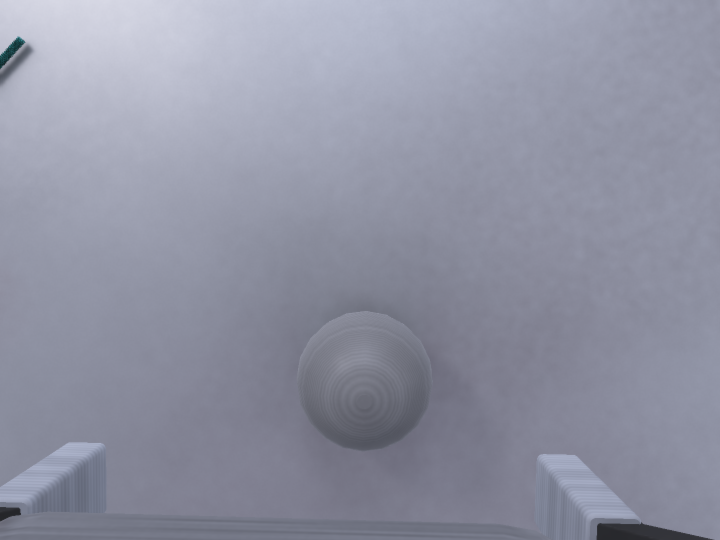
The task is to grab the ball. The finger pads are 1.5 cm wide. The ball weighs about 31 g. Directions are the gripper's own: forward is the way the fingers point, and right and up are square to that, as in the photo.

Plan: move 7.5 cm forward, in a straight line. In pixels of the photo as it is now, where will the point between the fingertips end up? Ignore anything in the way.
(338, 387)

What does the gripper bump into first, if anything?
The table

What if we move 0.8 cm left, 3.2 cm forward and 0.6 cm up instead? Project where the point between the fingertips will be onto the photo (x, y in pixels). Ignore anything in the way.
(306, 409)
